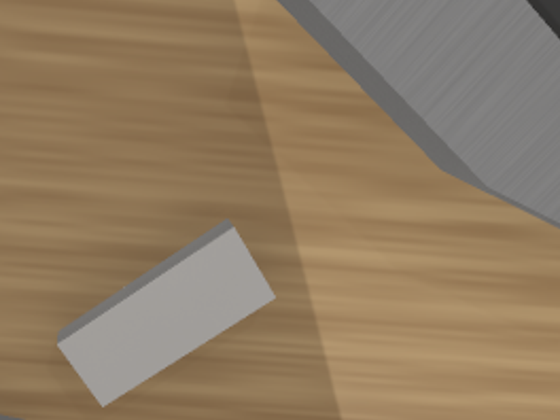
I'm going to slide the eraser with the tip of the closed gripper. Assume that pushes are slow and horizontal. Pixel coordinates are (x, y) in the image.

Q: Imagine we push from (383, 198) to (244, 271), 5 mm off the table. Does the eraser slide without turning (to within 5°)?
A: Yes
